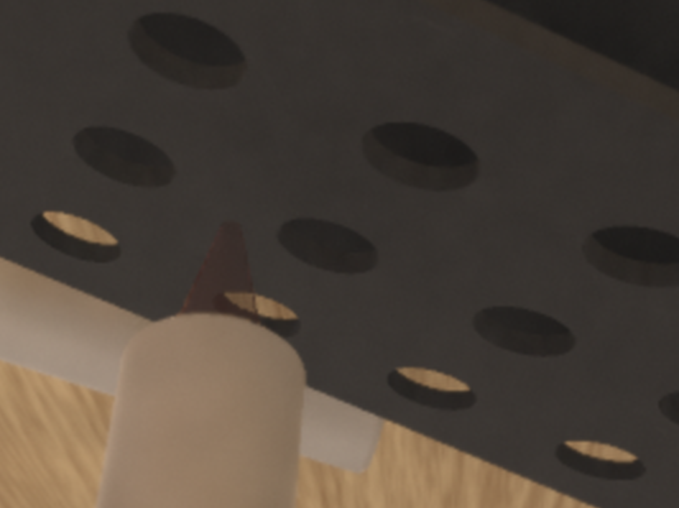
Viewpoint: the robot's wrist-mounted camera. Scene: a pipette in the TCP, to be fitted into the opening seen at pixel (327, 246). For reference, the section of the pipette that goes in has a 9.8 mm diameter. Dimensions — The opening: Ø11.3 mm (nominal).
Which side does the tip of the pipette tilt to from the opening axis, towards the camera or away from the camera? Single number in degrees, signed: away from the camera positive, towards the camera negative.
15

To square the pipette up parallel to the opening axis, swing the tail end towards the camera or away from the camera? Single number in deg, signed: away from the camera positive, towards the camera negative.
15

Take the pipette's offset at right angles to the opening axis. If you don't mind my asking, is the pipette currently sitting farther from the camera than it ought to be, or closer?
closer

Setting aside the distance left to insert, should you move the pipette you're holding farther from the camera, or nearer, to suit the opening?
Farther
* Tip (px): (231, 227)
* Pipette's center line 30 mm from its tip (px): (198, 489)
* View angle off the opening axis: 63 degrees
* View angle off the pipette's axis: 48 degrees
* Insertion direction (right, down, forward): [0.30, -0.84, 0.45]
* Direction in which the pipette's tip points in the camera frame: [0.10, -0.74, 0.67]
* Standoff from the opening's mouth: 6.9 mm
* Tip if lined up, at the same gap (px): (310, 303)
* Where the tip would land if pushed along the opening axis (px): (251, 168)
